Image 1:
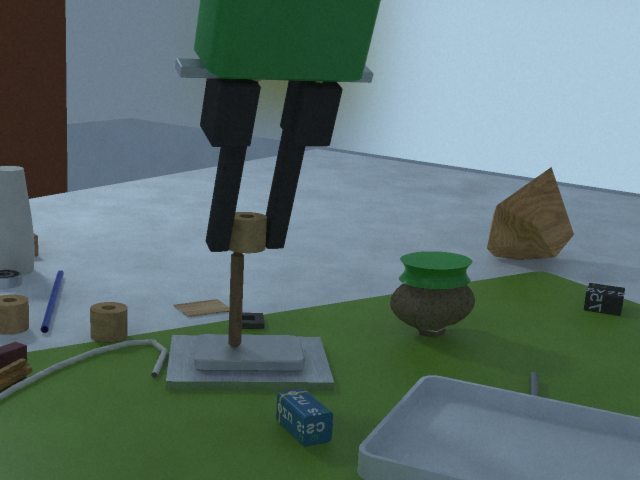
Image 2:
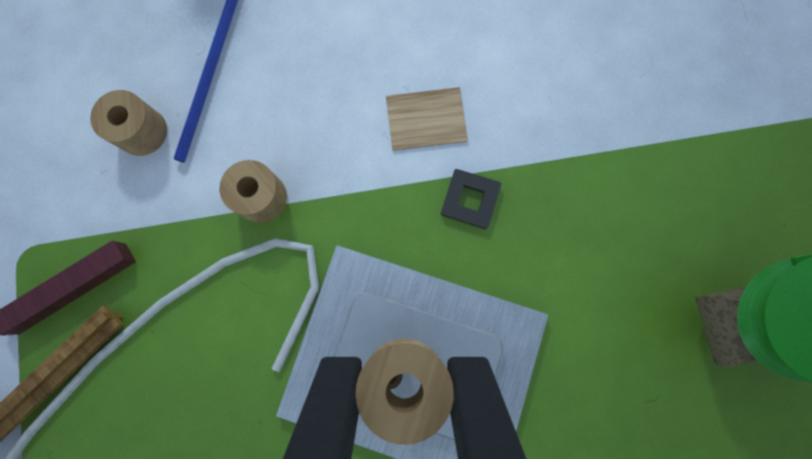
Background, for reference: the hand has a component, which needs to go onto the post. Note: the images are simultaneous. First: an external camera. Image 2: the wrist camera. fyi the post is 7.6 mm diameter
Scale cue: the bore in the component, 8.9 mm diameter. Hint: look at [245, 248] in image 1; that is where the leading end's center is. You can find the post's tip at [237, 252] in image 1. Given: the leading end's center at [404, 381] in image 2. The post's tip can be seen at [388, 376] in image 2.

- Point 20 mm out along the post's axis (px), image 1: [238, 218]
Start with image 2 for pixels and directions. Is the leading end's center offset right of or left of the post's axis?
Right
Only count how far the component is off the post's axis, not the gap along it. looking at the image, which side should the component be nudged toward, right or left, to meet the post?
left
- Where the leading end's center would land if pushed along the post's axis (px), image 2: [404, 379]
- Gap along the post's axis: 2.5 mm
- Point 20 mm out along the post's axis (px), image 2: [385, 388]
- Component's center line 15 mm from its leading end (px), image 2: [404, 390]
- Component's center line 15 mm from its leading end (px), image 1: [246, 222]
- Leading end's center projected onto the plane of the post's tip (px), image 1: [245, 252]
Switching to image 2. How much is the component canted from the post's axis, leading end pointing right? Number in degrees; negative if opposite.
-1
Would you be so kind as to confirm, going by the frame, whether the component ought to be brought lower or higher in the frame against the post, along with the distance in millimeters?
Higher, 0.9 mm
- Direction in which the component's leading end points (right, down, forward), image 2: [0.00, 0.16, 0.99]
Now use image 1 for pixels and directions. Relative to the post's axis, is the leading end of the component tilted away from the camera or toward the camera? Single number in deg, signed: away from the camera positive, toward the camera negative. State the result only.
0
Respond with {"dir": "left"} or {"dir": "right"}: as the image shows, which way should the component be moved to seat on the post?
{"dir": "left"}
